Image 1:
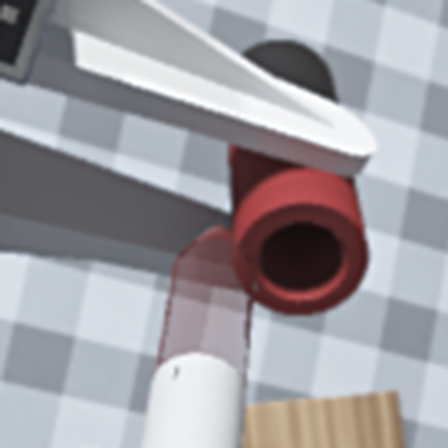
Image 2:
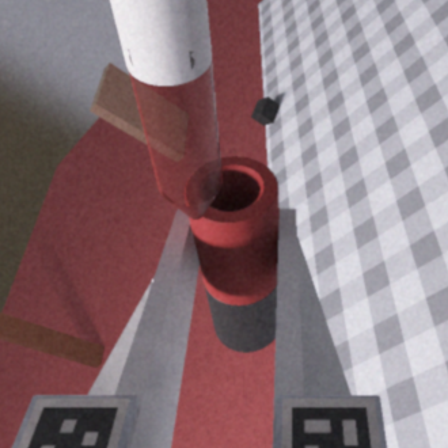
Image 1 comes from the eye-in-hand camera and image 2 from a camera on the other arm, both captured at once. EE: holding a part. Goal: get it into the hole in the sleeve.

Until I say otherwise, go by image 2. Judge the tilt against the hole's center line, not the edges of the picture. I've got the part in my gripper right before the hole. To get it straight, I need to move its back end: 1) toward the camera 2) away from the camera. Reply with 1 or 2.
2
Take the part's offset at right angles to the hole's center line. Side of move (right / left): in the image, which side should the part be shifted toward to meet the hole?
Right
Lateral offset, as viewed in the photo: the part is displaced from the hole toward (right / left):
Left
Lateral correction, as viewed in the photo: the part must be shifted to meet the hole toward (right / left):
Right
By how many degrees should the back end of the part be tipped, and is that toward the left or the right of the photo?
1.5°, toward the left.
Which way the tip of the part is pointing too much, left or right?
It points too much to the left.
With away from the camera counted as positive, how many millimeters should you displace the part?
15 mm
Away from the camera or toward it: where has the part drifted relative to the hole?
Toward it
